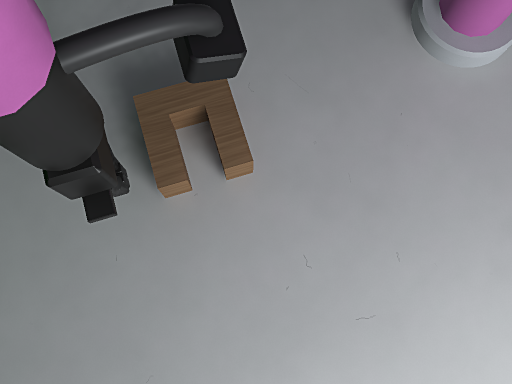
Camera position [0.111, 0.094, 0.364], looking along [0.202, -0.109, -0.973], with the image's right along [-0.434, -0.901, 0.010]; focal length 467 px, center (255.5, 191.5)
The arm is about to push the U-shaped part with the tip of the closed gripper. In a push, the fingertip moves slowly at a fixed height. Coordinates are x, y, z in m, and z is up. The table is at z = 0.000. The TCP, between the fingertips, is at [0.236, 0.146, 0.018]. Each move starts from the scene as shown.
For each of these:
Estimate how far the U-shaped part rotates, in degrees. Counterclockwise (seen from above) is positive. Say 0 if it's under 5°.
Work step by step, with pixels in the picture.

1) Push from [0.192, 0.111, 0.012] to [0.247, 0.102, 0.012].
Center of mass: [193, 130]
Path: [185, 214] to [166, 148]
Looking along the push, its line passes 0.024 m left of the center of mass.
Pushing on the left turns it clockwise.
Answer: -29

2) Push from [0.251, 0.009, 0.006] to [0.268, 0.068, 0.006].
Center of mass: [193, 130]
Path: [269, 99] to [196, 111]
Looking along the push, its line passes 0.020 m right of the center of mass.
Pushing on the right turns it counterclockwise.
Answer: 15

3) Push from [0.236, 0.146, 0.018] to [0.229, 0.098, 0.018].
Center of mass: [193, 130]
Path: [117, 181] to [179, 163]
Looking along the push, its line passes 0.023 m right of the center of mass.
Pushing on the right turns it counterclockwise.
Answer: 15

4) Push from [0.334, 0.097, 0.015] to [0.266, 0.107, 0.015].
Center of mass: [193, 130]
Path: [130, 53] to [151, 128]
Looking along the push, its line passes 0.031 m right of the center of mass.
Pushing on the right turns it counterclockwise.
Answer: 26

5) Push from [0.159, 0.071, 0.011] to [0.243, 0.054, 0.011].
Center of mass: [193, 130]
Path: [250, 230] to [223, 128]
Looking along the push, its line passes 0.024 m right of the center of mass.
Pushing on the right turns it counterclockwise.
Answer: 32
